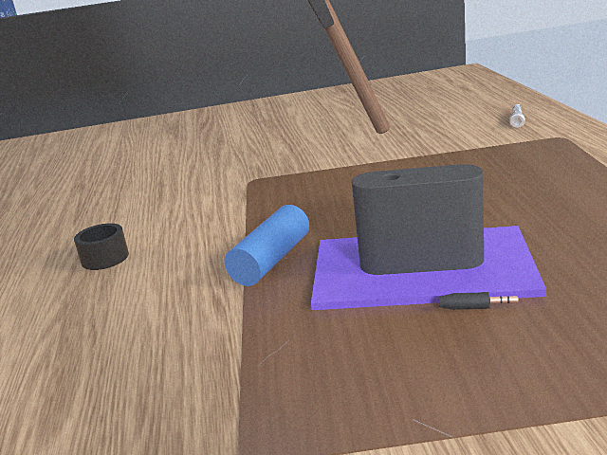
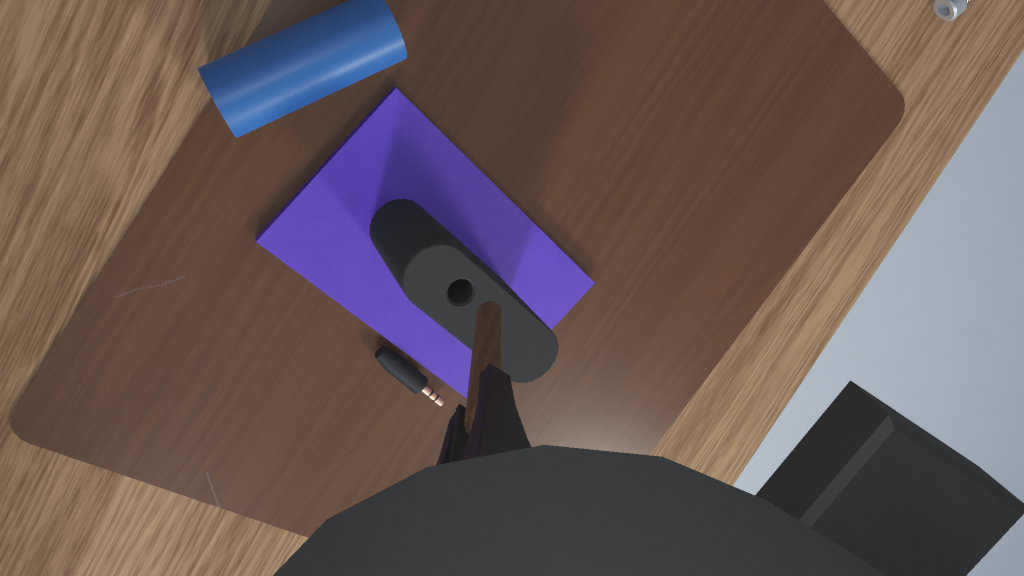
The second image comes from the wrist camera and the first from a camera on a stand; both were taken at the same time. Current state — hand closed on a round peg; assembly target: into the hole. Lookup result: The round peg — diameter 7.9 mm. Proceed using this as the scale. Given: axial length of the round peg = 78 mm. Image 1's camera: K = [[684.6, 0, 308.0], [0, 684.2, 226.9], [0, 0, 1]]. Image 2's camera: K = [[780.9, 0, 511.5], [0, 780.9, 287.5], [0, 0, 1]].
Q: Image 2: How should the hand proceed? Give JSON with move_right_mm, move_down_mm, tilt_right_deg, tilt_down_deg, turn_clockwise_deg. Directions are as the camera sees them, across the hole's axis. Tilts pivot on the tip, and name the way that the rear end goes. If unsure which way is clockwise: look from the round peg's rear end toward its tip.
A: {"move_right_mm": -1.1, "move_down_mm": 3.3, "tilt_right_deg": 20, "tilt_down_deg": 8, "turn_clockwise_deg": 0}

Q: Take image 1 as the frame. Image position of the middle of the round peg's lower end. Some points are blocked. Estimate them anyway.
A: (384, 130)

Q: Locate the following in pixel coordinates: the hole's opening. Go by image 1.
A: (390, 176)

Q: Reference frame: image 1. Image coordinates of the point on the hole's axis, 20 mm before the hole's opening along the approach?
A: (388, 141)

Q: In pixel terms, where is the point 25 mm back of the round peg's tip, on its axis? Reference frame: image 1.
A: (364, 90)

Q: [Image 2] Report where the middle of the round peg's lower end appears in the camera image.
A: (489, 312)

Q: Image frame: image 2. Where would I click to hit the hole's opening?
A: (461, 292)

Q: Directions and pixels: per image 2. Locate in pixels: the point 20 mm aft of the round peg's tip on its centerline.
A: (488, 334)

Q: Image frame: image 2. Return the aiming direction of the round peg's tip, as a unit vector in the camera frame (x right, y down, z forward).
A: [-0.01, -0.26, 0.96]

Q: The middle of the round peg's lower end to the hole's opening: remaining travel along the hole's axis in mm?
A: 25.0 mm

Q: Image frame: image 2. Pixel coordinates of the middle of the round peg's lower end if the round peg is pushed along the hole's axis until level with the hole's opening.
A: (464, 282)

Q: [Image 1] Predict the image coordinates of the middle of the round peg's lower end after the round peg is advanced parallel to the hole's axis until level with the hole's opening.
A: (387, 174)

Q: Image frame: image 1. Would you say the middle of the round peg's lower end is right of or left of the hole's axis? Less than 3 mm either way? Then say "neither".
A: neither
